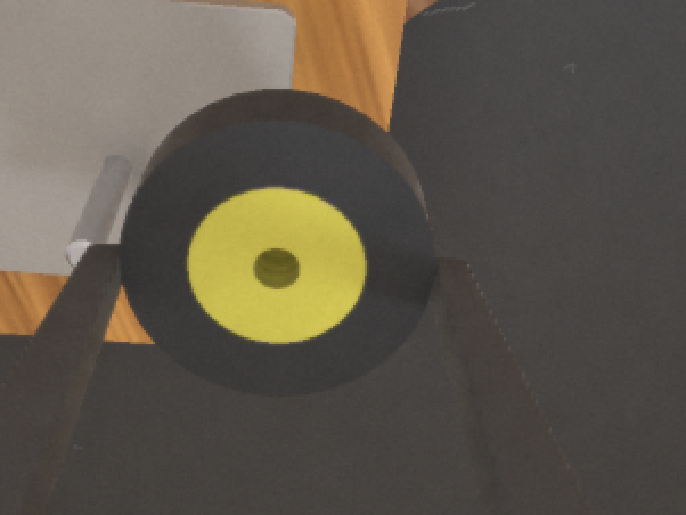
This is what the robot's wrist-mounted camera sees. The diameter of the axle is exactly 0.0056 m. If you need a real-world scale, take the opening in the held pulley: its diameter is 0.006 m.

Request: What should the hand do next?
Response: Tilt the held pulley's back end 2.9 deg away from the viewer, pivoting on its leading end. Shift the held pulley 27.0 mm to the left and 19.0 mm away from the viewer. Then slide it straight on.
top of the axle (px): [82, 258]
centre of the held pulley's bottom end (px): [280, 225]
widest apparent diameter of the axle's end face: 27 px
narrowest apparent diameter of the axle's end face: 22 px
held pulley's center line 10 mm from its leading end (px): [277, 260]
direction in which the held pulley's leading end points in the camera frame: [0.02, -0.45, 0.89]

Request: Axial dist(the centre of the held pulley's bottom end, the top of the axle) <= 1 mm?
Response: no
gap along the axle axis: 9.4 mm
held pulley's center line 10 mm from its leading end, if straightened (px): [278, 264]
